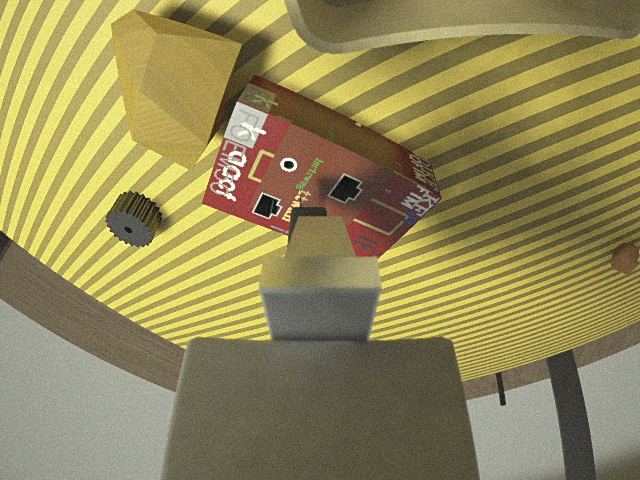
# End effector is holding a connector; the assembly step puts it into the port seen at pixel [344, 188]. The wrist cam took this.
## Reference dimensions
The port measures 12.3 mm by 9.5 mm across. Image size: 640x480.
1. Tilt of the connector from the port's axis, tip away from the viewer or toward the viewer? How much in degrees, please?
Away, 6°

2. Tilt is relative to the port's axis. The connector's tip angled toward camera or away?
away

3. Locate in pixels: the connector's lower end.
[310, 199]

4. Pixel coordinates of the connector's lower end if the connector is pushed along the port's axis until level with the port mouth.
[312, 183]

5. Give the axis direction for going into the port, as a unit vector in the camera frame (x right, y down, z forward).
[0.05, -0.76, 0.65]

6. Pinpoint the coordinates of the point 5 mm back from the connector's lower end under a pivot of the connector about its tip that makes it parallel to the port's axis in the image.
[309, 208]

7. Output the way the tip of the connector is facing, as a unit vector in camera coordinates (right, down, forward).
[0.00, -0.69, 0.72]

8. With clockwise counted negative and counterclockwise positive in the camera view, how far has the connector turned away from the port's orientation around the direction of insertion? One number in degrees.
+27°

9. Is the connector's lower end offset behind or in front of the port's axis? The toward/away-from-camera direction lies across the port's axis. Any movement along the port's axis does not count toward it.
In front

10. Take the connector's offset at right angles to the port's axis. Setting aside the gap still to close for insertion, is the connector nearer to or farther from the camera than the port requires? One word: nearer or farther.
nearer

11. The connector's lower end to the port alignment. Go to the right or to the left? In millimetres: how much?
Right, 13 mm

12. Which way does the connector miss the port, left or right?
left
